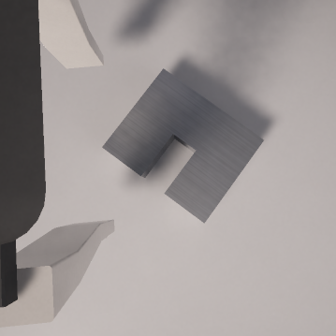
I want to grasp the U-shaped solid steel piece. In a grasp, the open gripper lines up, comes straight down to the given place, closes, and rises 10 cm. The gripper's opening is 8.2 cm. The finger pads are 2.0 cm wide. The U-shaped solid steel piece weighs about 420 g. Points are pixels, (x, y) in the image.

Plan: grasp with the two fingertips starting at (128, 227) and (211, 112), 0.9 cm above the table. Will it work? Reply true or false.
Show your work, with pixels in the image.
Way in: a finger hits the U-shaped solid steel piece at (230, 116).
Answer: false
